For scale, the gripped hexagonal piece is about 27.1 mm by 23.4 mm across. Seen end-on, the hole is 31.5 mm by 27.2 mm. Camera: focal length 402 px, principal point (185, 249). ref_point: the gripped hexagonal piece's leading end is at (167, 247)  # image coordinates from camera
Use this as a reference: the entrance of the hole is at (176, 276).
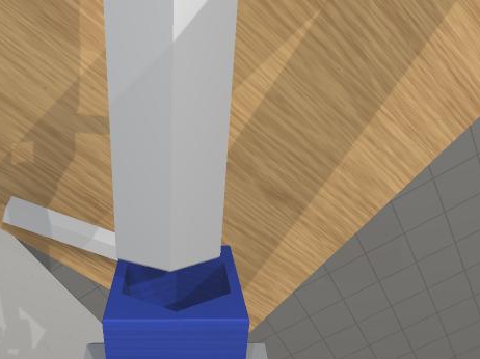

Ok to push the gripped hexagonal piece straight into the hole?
No. Swing the gripped hexagonal piece's rear end 3 degrees to the near side, pivoting on its leading end. Roll it 4 degrees clockwise, as seen from its rear end. Shift the gripped hexagonal piece 2 mm right and 5 mm to the far side. Then guide it straight in.
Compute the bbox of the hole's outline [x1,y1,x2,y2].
[122, 250, 230, 309]
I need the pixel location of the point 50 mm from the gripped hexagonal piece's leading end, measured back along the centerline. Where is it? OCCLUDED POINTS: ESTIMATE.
(169, 8)
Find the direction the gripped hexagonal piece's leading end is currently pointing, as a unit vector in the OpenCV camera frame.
[-0.03, 0.91, 0.41]
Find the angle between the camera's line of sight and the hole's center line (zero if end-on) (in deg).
59 degrees
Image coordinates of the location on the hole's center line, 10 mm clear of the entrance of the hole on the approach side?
(176, 242)
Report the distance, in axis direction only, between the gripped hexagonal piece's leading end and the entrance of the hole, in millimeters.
11 mm
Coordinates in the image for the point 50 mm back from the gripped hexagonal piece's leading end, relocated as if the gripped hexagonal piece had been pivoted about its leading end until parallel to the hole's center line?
(164, 6)
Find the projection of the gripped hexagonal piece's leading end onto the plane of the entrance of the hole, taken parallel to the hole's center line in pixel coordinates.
(168, 286)
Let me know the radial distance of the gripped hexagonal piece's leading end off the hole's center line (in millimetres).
5 mm
